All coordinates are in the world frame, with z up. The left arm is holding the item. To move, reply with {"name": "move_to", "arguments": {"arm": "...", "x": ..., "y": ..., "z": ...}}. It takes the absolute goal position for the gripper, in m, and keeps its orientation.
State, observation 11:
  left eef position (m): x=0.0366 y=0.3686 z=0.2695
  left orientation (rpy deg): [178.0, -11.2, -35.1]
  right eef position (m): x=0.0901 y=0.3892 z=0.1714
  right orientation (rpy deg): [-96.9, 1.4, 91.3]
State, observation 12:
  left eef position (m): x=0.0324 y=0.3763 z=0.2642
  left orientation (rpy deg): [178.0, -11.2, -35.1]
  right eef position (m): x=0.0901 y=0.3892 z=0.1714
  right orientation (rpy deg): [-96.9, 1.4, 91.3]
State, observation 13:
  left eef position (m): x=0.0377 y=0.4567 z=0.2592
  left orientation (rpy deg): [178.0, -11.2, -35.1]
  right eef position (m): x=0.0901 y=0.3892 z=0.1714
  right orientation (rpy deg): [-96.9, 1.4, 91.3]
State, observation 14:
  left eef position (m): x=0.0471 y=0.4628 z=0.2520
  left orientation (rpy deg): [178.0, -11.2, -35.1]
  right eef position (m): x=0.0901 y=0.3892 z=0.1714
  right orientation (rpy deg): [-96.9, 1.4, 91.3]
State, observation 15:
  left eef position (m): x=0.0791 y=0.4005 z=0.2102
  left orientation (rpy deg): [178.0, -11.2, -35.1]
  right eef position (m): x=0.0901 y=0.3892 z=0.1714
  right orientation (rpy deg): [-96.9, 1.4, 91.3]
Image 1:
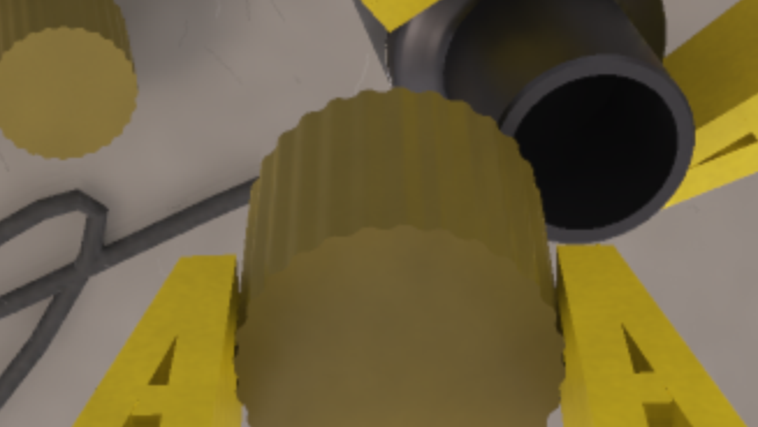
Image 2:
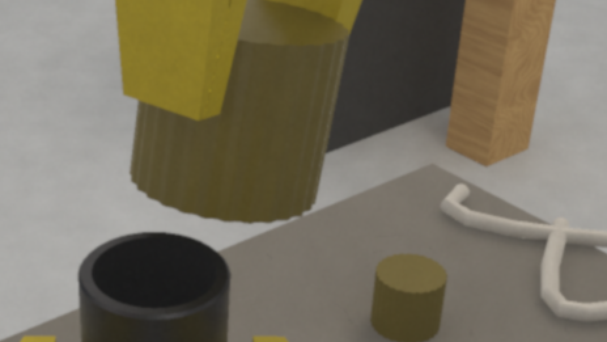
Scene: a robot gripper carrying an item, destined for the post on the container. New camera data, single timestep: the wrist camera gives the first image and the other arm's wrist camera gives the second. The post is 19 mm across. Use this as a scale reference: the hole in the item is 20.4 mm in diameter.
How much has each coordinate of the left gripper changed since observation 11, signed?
x=0.0425 y=0.0319 z=-0.0593
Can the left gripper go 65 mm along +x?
{"name": "move_to", "arguments": {"arm": "left", "x": 0.1441, "y": 0.4005, "z": 0.2102}}
